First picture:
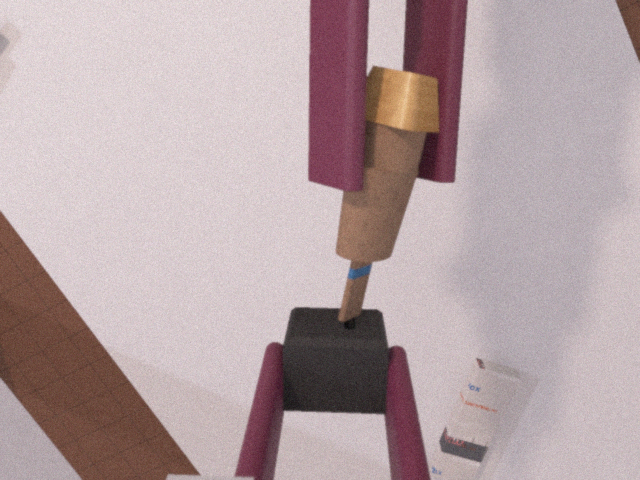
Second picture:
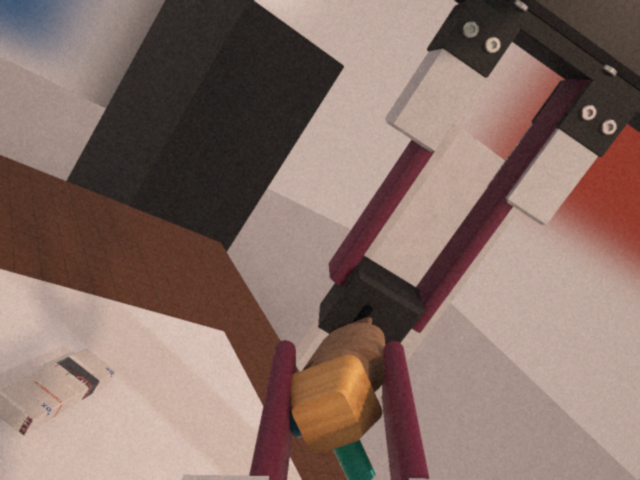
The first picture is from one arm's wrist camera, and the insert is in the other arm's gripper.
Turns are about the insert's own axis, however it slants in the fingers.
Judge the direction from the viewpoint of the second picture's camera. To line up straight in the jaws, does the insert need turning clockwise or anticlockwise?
Clockwise
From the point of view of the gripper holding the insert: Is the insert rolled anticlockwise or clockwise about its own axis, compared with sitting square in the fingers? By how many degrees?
Anticlockwise, 25°
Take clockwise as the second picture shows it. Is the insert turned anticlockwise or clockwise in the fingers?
Anticlockwise
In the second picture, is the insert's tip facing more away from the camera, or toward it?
Away
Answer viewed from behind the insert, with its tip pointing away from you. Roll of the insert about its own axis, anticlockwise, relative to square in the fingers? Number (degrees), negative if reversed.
+25
